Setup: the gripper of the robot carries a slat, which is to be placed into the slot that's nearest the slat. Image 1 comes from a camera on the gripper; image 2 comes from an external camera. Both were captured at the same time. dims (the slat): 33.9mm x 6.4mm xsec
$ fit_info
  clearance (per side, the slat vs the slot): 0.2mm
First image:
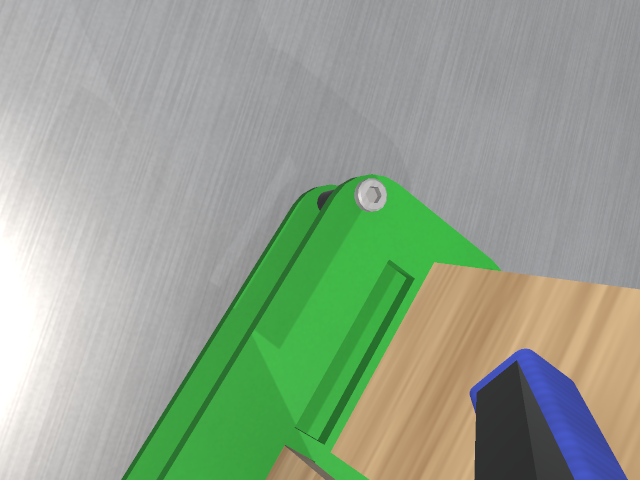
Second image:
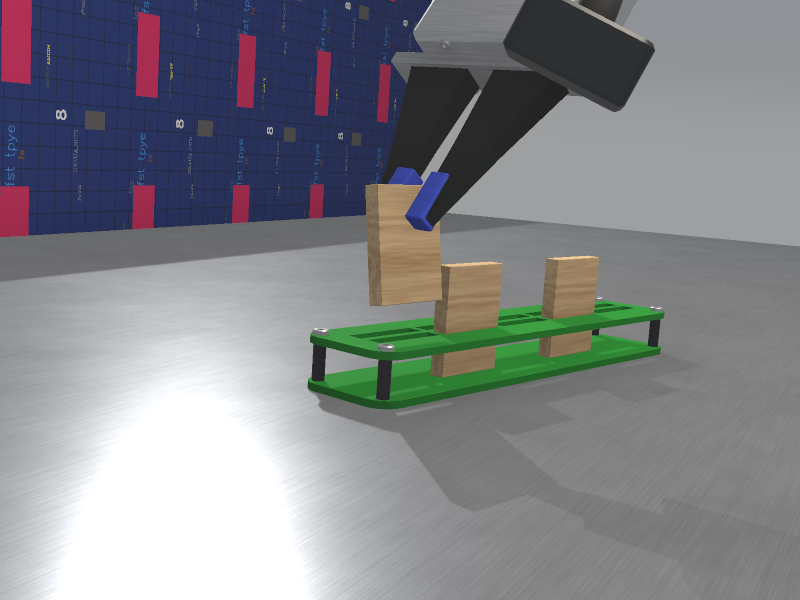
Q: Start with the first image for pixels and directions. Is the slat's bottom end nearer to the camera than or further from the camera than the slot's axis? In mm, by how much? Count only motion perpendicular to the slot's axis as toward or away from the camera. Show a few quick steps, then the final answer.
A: The first image: leading end at (396, 362), slot at (357, 349)
The second image: leading end at (406, 302), slot at (404, 337)
Let g be the gap along the axis, d the offset away from the first image's camera, and s the offset downward in the first image
s ≈ 0.0 mm
In the first image it looks 6.5 mm out along the axis: 0.48 g + 0.87 d = 6.5
In the second image it looks 13.1 mm out along the axis: 0.98 g + 0.08 d + 0.16 s = 13.1
Solving: g = 13.4 mm, d = 0.1 mm
So: Further, 0.1 mm
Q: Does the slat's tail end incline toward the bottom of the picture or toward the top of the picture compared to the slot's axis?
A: Down
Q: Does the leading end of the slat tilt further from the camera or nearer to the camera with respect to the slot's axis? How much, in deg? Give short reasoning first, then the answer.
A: Leading end at (396, 362)
30 mm back along its center line: (557, 422)
If it were straight, that would be at (536, 406)
The difference has a component of 25.8 px further from the camera
At about 6.59 px/mm, that's 25.8 / 6.59 = 3.9 mm
Its tail end leans asin(3.9 / 30) = 7° that way, so its leading end points nearer to the camera
So: Nearer, 7°
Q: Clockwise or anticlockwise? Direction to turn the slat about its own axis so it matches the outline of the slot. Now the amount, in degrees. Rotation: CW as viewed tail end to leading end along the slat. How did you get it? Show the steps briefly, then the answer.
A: Across its leading end, its midline runs from (344, 460) to (445, 272)
Matched to the slot, that would run from (344, 460) to (444, 272)
So it's rolled about 0°
So: 0°
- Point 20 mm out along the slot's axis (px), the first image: (420, 369)
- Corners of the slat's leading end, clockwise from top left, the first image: (433, 262), (456, 282), (358, 468), (329, 451)
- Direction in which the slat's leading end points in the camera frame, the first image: [-0.51, -0.06, 0.86]
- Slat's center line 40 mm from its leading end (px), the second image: (403, 197)
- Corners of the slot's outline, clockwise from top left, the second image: (367, 340), (427, 332), (440, 334), (380, 343)
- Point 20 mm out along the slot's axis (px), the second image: (408, 285)
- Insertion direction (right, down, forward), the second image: [-0.06, 0.99, 0.14]
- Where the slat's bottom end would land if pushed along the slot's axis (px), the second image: (404, 337)
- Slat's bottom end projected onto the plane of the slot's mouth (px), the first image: (358, 349)
